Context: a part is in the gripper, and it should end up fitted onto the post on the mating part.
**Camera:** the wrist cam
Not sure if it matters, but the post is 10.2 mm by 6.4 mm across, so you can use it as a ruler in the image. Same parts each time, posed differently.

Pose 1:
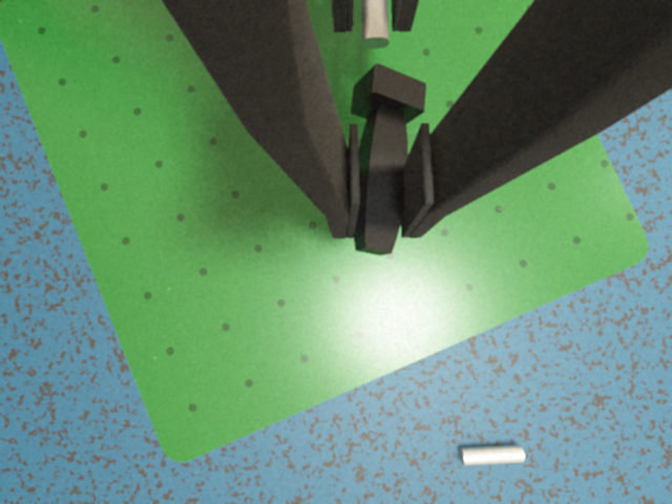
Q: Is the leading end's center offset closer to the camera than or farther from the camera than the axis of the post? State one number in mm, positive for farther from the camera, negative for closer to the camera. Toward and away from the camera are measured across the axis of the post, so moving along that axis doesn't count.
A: 0.9

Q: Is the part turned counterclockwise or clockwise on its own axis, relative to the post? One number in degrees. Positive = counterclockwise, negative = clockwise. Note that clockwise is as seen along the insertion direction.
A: -25

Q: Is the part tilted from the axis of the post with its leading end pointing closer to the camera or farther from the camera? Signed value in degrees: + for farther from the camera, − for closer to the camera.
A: 1

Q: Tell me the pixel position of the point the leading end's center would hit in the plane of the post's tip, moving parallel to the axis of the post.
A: [387, 43]

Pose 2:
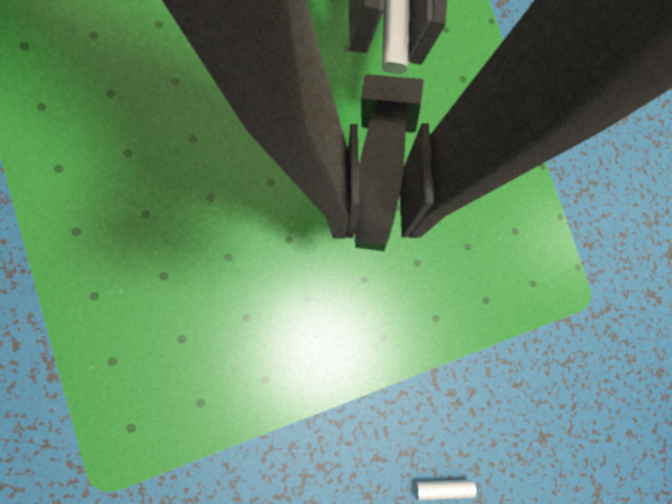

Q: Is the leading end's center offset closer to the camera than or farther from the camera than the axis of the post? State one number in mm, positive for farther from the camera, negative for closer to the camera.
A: 2.5

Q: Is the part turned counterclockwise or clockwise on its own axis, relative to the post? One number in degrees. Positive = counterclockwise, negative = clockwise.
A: 16

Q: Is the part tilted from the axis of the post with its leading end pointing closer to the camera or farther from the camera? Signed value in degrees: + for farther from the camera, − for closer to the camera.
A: 4

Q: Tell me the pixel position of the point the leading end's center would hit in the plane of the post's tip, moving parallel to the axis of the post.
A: [393, 72]

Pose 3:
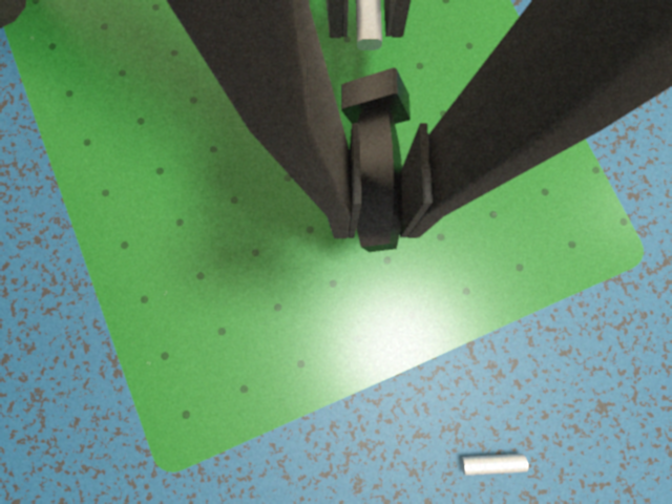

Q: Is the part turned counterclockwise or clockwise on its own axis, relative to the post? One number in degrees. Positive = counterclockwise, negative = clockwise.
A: 26

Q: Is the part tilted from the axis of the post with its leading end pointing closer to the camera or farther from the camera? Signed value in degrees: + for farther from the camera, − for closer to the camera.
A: 2

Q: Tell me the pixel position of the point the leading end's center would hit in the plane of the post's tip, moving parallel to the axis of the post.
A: [374, 44]

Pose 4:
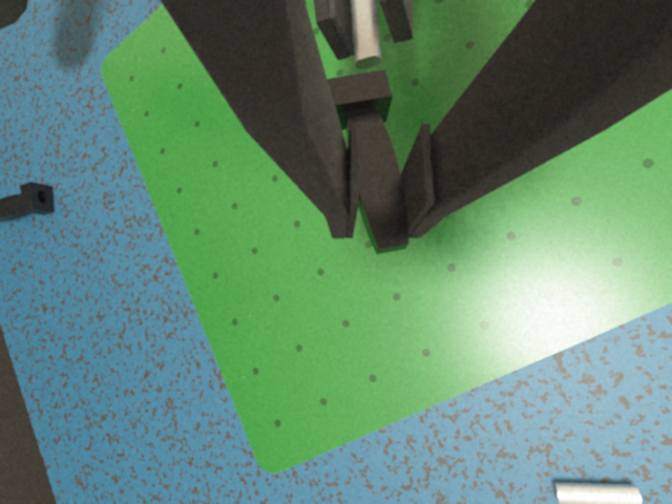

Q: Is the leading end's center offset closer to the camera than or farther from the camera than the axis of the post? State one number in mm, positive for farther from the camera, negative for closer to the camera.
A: 2.1

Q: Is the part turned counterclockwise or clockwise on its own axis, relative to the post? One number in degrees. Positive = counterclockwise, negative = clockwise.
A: -22

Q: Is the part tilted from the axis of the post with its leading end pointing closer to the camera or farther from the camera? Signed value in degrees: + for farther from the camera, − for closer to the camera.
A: 1

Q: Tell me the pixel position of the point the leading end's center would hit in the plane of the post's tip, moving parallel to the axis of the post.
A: [353, 68]

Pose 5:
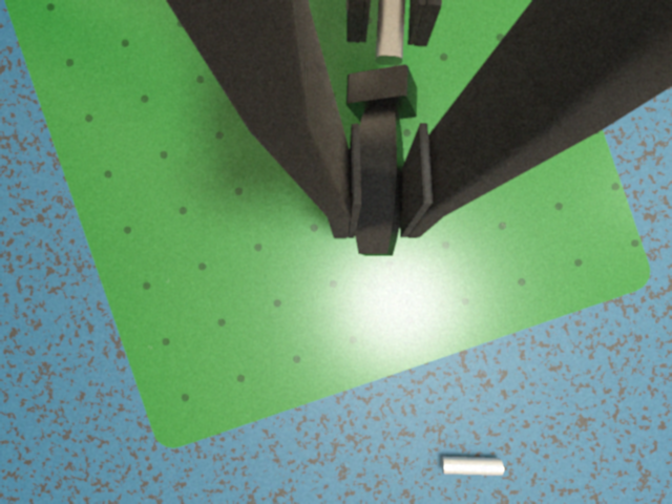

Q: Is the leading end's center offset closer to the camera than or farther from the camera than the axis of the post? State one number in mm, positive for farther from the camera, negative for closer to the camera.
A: -0.2

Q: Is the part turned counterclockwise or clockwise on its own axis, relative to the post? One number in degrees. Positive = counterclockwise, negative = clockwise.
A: 23

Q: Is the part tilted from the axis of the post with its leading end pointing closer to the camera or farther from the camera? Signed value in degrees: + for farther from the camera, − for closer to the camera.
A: 0

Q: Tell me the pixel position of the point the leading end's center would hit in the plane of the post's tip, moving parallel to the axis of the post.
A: [384, 60]

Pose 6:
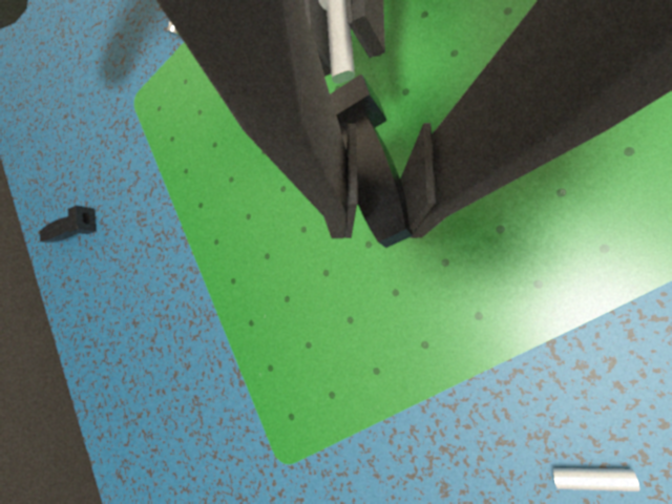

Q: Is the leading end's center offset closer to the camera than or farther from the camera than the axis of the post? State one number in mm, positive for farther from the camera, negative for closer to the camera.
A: -5.4

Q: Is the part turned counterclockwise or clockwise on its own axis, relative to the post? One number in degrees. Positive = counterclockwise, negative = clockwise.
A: 1

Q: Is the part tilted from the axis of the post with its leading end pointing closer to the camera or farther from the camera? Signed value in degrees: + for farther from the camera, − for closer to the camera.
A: 10

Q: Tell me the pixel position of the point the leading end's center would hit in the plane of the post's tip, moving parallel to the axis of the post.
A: [344, 68]

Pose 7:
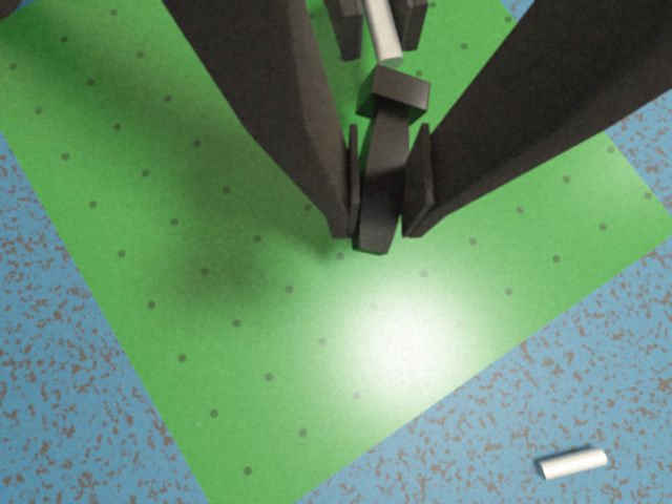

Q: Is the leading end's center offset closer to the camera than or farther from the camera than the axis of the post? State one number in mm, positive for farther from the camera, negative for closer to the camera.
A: -3.1

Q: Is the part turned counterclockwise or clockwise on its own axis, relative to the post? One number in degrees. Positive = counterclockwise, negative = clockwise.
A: -18

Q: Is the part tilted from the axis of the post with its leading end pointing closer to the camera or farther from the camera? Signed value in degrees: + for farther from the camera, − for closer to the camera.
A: 0

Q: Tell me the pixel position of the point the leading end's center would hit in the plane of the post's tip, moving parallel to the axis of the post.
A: [387, 59]

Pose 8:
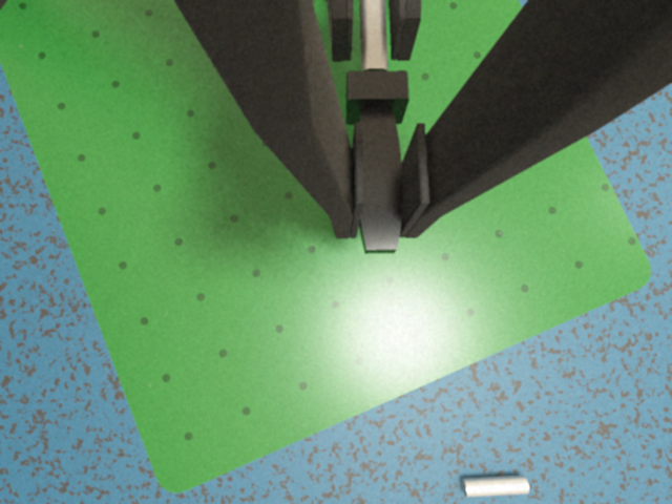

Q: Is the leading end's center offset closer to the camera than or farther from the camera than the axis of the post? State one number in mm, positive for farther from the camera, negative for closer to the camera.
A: 0.0

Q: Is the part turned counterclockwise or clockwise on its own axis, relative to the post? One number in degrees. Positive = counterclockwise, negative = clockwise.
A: 0

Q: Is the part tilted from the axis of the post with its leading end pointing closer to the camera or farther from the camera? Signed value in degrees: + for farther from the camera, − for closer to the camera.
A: 0

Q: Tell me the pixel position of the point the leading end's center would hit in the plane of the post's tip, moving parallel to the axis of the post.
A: [374, 73]
